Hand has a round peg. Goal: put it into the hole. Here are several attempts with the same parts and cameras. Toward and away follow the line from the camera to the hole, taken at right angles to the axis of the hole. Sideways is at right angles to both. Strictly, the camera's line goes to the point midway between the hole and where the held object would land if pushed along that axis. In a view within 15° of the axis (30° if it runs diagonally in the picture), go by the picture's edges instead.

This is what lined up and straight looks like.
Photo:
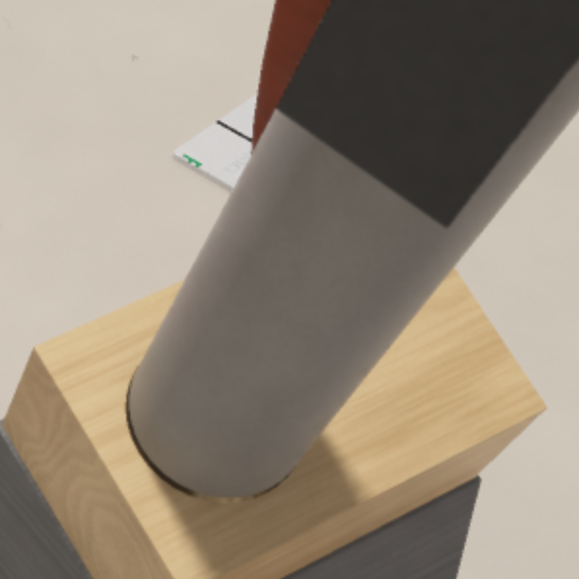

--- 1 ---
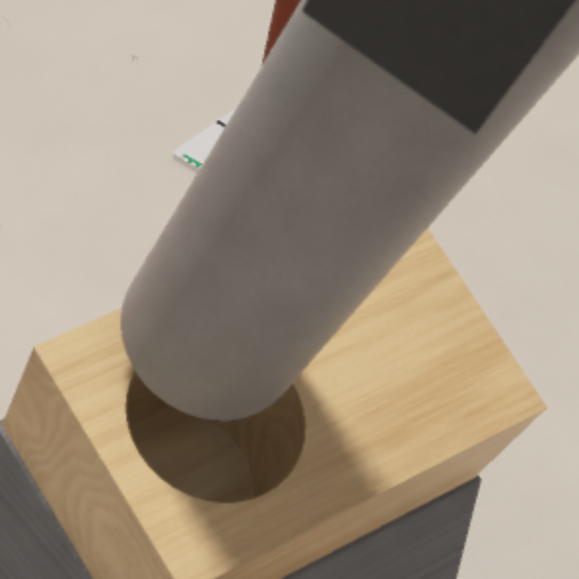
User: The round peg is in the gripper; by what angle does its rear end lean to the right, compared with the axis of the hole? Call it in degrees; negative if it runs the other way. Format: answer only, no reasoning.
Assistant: 3
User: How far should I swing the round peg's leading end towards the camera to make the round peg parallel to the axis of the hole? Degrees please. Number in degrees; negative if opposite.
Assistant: 0
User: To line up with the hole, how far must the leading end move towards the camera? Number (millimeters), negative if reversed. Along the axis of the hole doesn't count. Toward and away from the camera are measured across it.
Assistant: 6.6

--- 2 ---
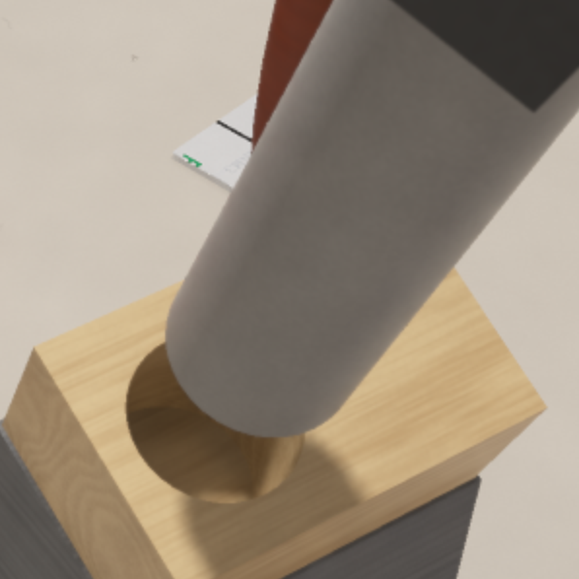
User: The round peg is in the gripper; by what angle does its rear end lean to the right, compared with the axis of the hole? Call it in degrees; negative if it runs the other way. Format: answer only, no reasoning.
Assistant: 0
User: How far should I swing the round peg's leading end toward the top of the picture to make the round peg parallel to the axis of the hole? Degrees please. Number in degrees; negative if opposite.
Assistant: 0
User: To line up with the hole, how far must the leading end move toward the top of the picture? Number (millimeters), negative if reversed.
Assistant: 0.0

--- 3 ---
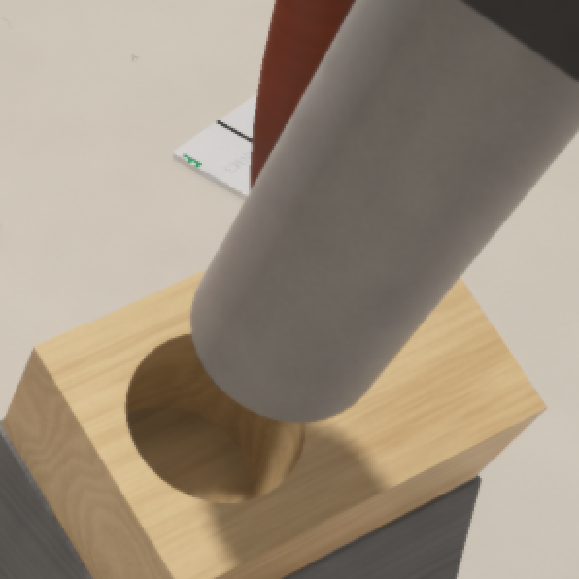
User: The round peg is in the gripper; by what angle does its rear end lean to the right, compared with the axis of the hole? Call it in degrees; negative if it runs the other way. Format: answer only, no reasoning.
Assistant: 0
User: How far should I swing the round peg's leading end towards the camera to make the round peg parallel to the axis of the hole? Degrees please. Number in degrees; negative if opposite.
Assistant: 0
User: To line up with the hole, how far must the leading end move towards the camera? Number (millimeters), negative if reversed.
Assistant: 3.4

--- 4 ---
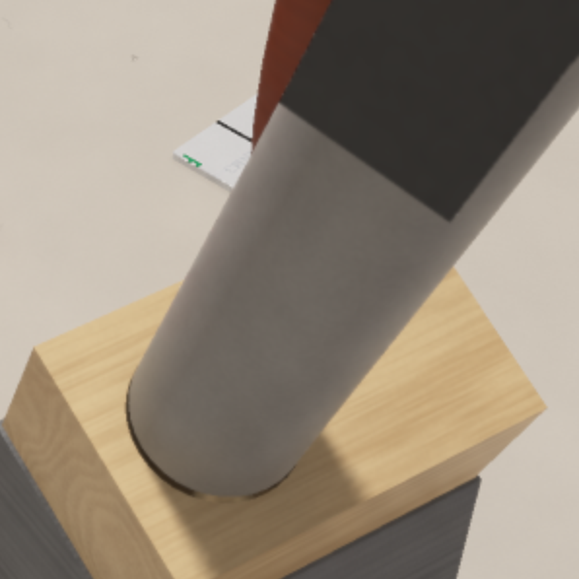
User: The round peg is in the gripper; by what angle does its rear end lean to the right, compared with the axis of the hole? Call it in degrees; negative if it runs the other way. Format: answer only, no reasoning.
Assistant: 0
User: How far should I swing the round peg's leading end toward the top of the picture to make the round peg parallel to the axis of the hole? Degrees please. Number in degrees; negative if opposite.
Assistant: 0
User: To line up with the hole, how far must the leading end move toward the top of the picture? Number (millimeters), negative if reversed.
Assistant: 0.0

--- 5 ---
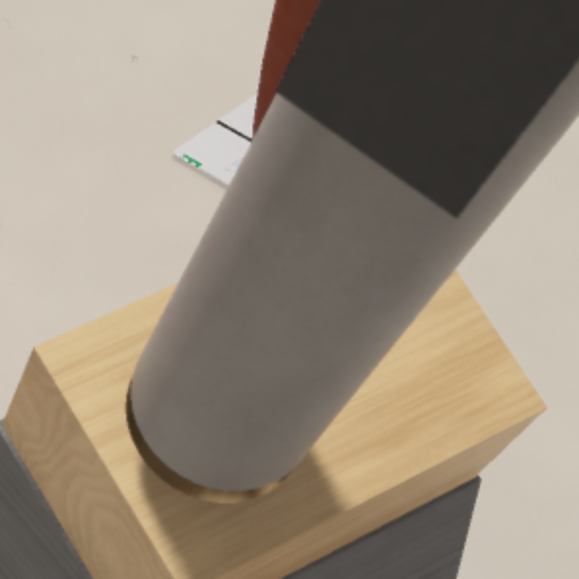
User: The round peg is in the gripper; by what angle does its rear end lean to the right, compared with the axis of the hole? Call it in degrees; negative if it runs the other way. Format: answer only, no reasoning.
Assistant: -1
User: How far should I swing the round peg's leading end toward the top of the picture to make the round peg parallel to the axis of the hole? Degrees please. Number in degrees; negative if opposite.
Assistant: -1
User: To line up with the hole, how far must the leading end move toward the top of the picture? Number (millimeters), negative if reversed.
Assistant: 2.8
